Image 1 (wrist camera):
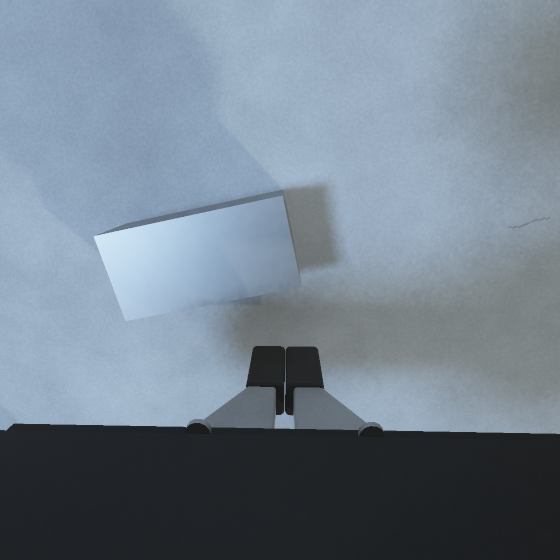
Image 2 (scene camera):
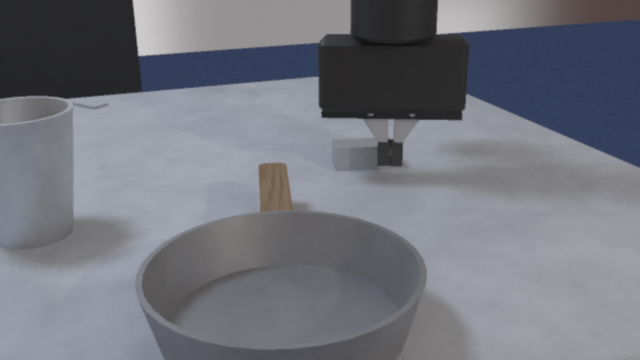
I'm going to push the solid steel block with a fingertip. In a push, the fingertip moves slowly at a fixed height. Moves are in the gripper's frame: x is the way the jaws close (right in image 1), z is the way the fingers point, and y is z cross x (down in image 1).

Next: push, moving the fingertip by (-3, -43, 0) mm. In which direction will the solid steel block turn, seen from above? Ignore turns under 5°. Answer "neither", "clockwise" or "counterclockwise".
counterclockwise

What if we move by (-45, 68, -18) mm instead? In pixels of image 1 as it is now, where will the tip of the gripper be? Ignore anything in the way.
(153, 558)
